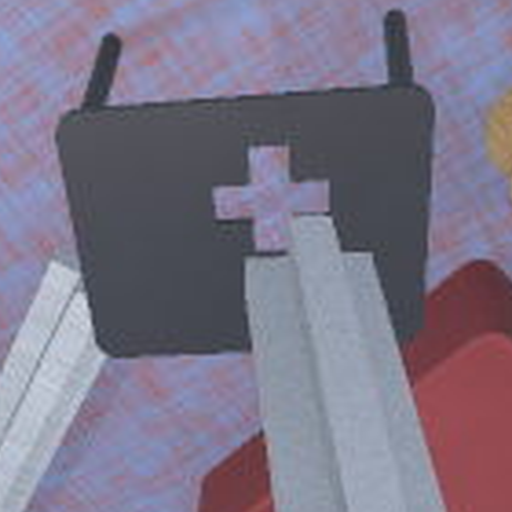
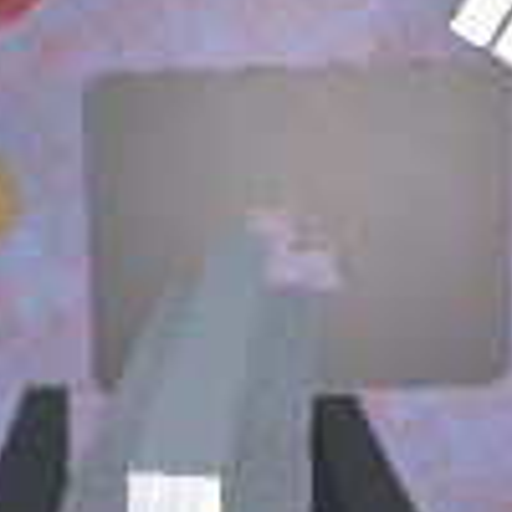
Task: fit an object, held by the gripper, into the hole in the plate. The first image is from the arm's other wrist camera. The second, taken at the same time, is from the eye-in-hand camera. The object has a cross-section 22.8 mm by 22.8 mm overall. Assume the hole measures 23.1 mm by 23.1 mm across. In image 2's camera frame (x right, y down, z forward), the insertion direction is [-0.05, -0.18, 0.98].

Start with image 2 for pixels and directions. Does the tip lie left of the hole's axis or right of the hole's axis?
Left
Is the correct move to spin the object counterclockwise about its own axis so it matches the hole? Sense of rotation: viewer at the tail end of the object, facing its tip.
Yes
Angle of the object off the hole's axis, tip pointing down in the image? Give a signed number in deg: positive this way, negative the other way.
0
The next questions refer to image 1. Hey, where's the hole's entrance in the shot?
[271, 202]
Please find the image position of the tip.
[306, 273]
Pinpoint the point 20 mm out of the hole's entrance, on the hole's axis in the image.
[268, 255]
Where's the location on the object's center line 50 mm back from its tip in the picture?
[343, 444]
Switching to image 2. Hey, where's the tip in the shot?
[240, 305]
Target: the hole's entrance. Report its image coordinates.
[273, 275]
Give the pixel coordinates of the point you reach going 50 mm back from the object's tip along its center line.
[220, 394]
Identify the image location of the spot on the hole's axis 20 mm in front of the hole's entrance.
[284, 300]
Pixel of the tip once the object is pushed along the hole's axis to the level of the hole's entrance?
[230, 273]
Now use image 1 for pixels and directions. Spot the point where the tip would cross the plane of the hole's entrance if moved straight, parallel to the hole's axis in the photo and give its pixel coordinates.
[307, 203]
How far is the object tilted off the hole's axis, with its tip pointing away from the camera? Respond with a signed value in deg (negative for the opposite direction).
1
